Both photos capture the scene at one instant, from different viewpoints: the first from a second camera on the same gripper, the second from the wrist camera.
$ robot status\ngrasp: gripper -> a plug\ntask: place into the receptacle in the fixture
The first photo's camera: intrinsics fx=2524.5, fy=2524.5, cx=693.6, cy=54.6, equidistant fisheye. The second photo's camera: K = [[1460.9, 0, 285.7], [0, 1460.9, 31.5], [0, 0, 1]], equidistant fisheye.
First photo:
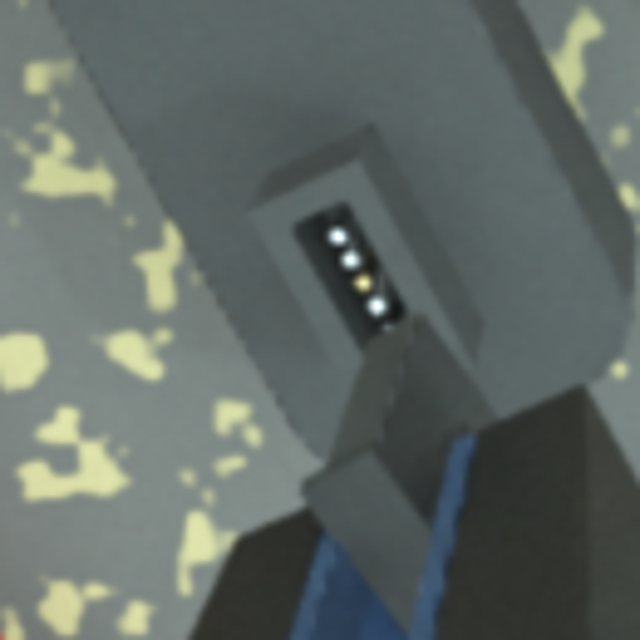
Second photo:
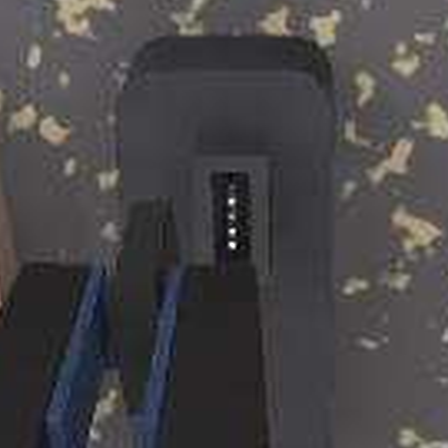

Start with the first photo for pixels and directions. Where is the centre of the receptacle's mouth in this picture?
(361, 290)
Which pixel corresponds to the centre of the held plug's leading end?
(449, 403)
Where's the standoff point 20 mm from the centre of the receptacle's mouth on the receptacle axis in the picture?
(320, 402)
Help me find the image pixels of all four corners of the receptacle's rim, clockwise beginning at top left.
(288, 226), (345, 198), (433, 354), (376, 380)
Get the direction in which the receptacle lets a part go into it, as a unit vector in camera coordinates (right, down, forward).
[0.01, -0.27, 0.96]
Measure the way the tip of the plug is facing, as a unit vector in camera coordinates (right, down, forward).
[0.01, -0.27, 0.96]
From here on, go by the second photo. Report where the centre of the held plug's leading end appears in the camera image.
(160, 252)
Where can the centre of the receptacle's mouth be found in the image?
(231, 221)
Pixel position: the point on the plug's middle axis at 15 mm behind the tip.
(147, 312)
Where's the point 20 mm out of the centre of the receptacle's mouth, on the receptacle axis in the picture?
(223, 291)
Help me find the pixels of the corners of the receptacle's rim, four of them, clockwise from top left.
(211, 172), (249, 172), (251, 269), (213, 269)
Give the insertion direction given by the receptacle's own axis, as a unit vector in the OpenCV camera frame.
[0.01, -0.27, 0.96]
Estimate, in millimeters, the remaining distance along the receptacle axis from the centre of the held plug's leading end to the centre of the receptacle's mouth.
19 mm
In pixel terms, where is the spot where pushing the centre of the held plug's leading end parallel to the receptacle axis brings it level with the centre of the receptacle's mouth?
(173, 190)
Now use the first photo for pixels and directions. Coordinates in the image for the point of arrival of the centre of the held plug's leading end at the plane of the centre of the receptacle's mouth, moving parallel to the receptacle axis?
(475, 299)
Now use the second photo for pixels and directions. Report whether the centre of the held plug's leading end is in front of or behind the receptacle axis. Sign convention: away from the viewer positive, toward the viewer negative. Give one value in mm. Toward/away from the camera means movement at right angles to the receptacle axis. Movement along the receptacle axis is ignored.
-3
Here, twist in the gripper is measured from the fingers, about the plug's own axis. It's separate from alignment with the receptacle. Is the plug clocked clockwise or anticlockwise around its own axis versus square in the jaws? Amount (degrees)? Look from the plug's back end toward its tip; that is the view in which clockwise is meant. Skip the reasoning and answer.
7° anticlockwise
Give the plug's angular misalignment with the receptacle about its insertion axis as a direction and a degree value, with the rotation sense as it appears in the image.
anticlockwise 7 deg
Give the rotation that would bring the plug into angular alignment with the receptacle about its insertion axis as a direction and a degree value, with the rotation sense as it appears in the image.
clockwise 7 deg
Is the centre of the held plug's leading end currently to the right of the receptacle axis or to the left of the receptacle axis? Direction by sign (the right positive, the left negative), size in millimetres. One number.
-8
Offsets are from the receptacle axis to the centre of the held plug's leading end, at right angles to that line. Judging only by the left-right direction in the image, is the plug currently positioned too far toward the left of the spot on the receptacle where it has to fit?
Yes
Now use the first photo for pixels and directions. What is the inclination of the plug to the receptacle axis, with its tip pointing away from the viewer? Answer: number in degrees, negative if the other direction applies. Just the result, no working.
0
